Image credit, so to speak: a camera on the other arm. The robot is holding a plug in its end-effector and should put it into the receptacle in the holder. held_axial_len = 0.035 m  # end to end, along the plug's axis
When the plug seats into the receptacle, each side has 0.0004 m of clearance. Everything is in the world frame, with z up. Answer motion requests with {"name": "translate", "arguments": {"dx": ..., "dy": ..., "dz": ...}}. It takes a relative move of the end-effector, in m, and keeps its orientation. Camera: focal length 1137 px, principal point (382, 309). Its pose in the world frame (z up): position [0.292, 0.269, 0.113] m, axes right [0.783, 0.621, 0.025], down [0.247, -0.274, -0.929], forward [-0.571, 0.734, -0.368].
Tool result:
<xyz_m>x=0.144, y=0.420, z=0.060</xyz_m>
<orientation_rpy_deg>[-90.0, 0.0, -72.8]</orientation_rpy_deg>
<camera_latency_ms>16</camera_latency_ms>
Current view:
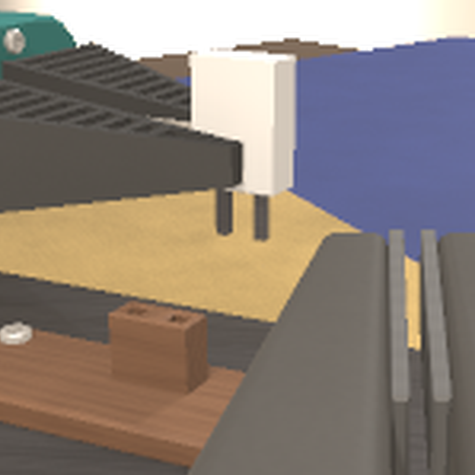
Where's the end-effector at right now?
x=0.144, y=0.420, z=0.060
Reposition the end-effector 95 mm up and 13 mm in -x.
{"name": "translate", "arguments": {"dx": -0.013, "dy": 0.000, "dz": 0.095}}
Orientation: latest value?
[-90.0, 0.0, -72.8]
